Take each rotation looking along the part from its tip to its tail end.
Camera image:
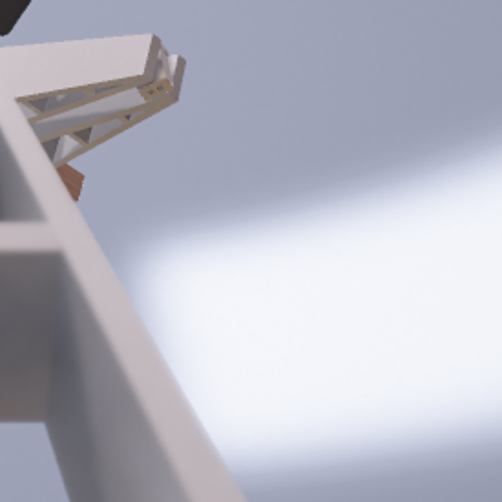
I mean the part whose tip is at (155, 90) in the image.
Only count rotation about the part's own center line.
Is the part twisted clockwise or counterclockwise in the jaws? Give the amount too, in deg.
13 degrees clockwise
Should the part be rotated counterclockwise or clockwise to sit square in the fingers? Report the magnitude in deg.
13 degrees counterclockwise
